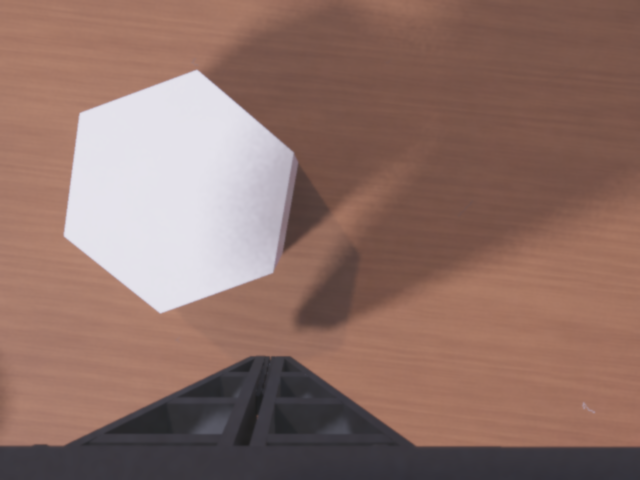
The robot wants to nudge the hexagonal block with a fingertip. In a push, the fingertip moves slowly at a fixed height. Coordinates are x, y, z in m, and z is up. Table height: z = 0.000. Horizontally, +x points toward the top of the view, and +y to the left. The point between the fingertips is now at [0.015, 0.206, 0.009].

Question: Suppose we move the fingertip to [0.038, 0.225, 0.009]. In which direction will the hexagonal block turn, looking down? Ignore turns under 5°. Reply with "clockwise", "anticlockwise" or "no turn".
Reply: clockwise
